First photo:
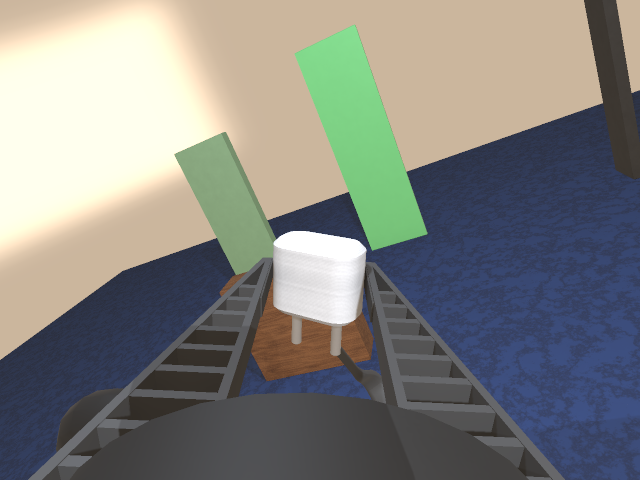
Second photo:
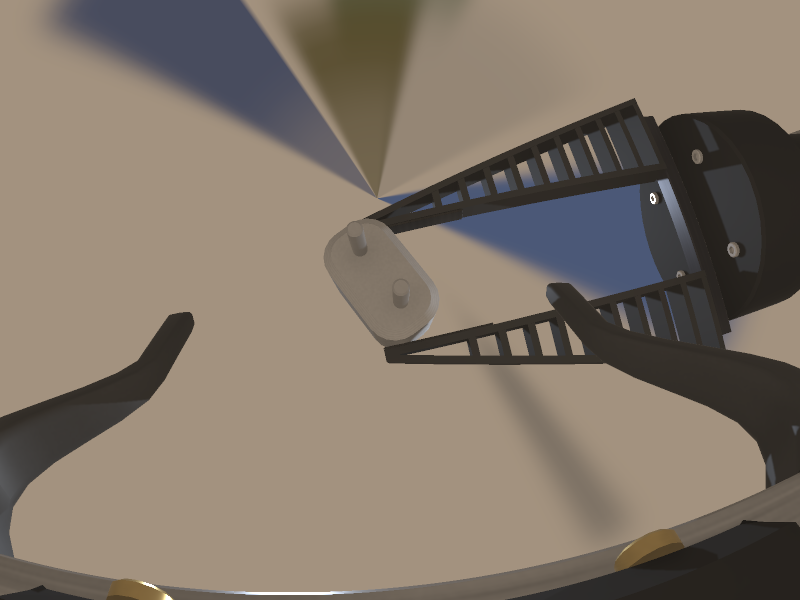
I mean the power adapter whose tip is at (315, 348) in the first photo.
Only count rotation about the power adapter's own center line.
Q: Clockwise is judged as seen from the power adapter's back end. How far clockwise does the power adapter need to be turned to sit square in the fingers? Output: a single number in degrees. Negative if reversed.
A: -25
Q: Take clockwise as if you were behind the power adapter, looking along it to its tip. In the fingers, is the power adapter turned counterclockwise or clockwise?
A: clockwise
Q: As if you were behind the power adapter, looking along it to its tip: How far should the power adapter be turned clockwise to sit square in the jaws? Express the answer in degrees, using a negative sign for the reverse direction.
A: -25
